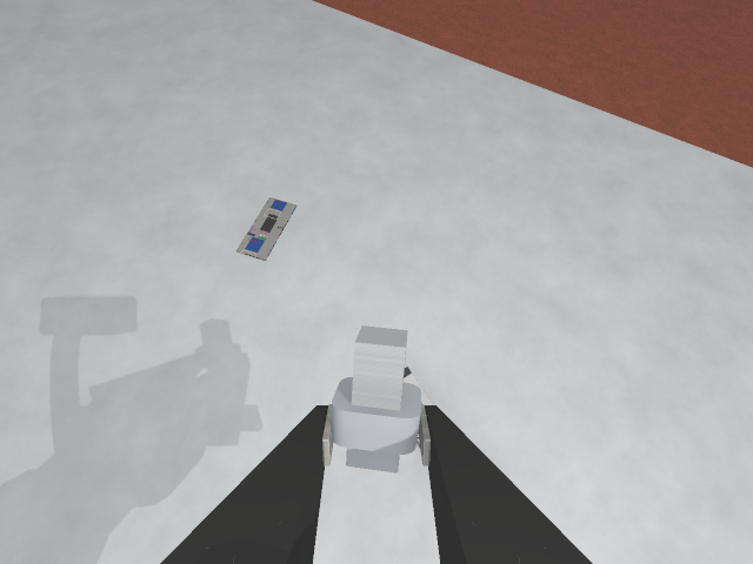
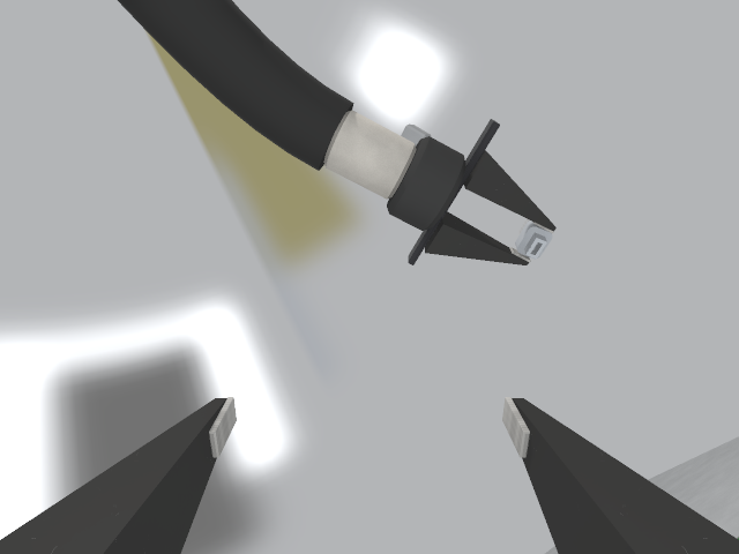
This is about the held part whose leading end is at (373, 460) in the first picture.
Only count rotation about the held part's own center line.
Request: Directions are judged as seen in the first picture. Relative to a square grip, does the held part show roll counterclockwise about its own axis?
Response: no
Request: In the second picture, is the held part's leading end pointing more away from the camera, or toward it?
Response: toward
